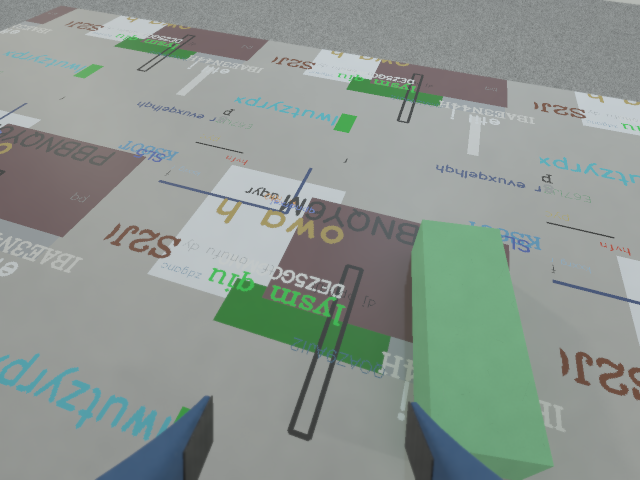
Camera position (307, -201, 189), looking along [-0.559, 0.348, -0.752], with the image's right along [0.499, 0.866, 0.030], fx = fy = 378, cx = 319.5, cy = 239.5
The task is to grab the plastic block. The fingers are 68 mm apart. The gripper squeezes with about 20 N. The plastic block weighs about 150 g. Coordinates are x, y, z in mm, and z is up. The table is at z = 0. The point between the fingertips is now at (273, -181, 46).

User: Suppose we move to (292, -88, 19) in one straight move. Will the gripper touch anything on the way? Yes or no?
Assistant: Yes

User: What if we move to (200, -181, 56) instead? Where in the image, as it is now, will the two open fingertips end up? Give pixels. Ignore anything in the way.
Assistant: (152, 258) and (307, 263)

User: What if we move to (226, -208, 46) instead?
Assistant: (108, 345) and (280, 350)

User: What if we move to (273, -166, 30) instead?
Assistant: (256, 411) and (427, 416)
